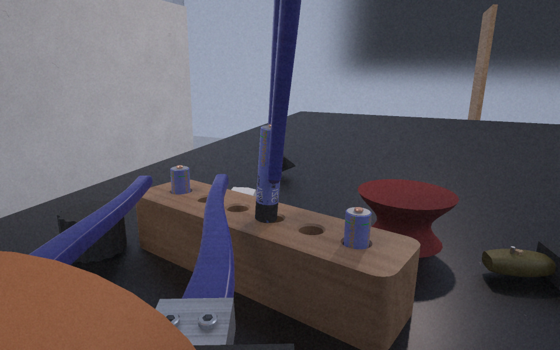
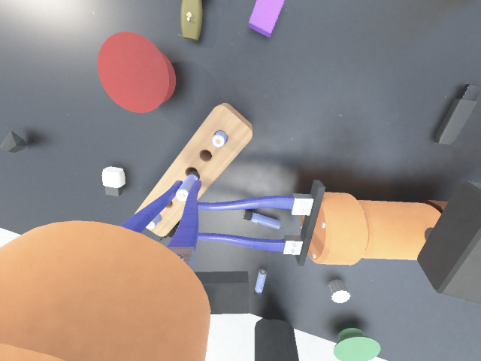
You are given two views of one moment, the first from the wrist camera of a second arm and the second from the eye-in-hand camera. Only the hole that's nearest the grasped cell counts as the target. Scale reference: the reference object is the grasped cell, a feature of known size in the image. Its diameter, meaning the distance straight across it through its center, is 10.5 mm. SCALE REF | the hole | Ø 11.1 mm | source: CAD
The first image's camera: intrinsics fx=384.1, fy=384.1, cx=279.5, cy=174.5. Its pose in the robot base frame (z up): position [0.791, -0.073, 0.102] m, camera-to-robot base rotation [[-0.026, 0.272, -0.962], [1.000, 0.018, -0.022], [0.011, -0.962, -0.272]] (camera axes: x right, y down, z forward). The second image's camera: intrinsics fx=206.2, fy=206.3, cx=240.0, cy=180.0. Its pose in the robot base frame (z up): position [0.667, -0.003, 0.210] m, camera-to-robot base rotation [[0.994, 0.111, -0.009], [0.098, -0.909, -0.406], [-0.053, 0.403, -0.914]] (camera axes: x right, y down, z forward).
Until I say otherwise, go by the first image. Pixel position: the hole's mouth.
(272, 217)
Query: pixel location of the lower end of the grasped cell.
(265, 218)
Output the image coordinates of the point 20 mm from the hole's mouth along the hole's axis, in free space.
(272, 177)
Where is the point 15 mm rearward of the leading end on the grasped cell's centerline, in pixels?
(268, 189)
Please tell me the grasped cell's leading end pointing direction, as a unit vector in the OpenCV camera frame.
[-0.08, 0.94, 0.32]
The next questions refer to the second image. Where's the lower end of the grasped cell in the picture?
(194, 176)
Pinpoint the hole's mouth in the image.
(191, 173)
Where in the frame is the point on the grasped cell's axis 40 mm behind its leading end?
(183, 193)
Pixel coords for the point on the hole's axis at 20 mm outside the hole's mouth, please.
(185, 181)
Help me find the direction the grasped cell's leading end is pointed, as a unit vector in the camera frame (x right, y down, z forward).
[-0.01, -0.34, 0.94]
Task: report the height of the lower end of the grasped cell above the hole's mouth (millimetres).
0.6 mm
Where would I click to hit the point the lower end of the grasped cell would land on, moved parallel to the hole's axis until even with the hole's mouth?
(194, 176)
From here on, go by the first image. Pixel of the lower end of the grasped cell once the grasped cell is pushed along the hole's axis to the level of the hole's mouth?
(265, 219)
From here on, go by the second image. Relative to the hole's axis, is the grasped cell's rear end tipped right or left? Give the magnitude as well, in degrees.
Right, 3°
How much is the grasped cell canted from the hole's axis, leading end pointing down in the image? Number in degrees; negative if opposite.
4
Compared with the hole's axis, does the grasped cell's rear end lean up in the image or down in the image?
Up
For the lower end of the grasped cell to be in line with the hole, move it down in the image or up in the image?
Up
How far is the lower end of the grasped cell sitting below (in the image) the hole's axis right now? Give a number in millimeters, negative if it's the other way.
3.1
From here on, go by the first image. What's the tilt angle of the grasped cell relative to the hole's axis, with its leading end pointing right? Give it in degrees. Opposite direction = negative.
-4
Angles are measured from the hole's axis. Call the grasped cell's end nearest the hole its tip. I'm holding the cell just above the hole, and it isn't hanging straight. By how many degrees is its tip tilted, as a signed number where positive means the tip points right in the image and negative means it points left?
-4°
